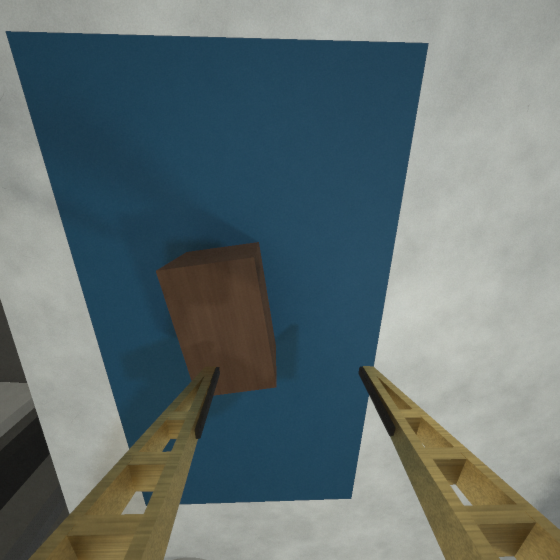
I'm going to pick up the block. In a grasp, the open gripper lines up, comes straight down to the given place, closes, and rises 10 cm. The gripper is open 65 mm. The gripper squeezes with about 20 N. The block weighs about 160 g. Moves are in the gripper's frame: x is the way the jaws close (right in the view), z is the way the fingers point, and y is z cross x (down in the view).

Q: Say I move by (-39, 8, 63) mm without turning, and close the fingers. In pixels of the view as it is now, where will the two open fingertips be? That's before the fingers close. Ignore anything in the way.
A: (185, 318) and (275, 319)

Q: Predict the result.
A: It's held firmly, and lifts cleanly.
